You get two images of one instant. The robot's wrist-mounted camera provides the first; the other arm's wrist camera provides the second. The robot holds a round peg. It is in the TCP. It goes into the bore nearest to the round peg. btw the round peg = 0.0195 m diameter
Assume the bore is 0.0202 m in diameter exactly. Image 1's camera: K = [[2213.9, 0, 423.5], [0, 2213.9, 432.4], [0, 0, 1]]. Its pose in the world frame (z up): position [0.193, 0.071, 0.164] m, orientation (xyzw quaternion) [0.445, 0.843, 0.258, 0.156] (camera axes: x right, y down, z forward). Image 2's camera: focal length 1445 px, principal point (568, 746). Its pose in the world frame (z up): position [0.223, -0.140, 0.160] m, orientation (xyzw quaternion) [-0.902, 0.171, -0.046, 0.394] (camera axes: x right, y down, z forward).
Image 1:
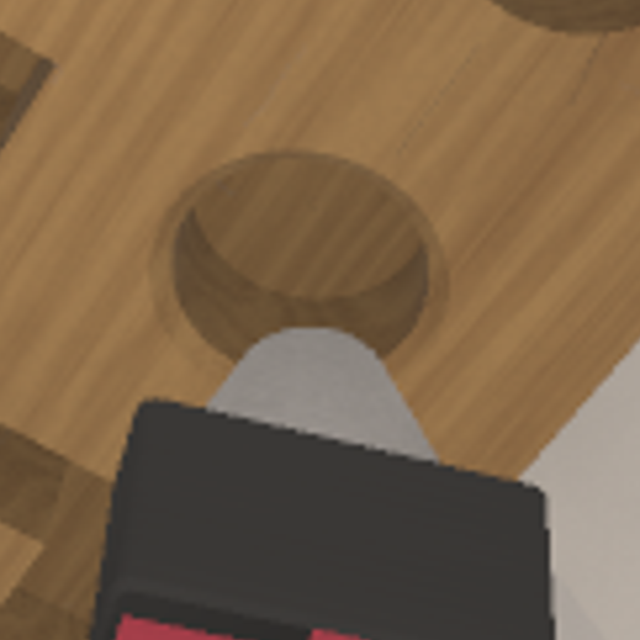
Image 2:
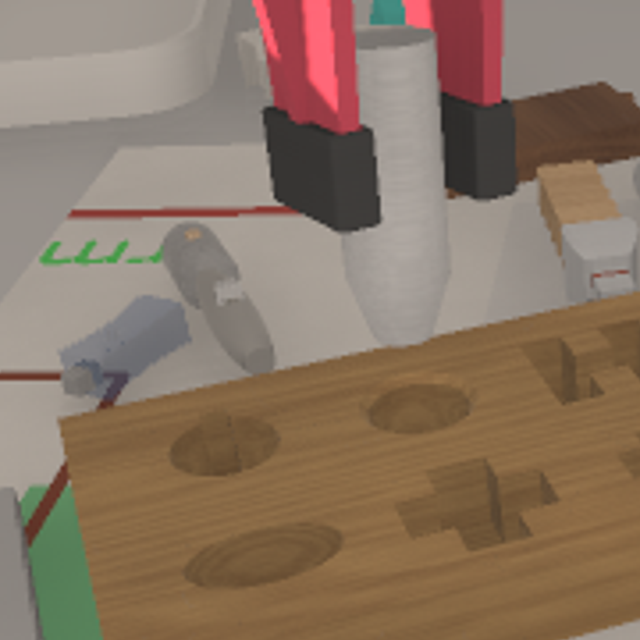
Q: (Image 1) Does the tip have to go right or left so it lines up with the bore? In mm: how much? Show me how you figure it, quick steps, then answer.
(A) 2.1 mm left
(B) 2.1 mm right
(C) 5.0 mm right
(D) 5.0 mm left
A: Tip at (312, 387), bore at (298, 284)
Gap along the axis ≈ 13.5 mm
Pushed straight in, it lands at (325, 290)
Its miss has a component of 26.8 px right
Scale that way ≈ 12.9 px/mm
Offset = 26.8 / 12.9 = 2.1 mm
Answer: A

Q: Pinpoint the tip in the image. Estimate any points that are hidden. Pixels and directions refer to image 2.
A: (403, 334)

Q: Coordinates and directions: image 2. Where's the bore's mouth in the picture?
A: (418, 402)

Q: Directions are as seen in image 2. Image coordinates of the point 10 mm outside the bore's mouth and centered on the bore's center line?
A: (412, 355)

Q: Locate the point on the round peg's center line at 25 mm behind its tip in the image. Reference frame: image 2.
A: (391, 200)

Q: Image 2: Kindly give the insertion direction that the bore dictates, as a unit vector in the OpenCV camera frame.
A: [0.05, 0.73, 0.69]

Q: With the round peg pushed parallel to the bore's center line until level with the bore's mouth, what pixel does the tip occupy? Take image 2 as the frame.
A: (412, 398)

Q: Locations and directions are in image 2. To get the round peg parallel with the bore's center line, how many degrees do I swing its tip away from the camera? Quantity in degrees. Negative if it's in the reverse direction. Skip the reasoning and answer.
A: 6
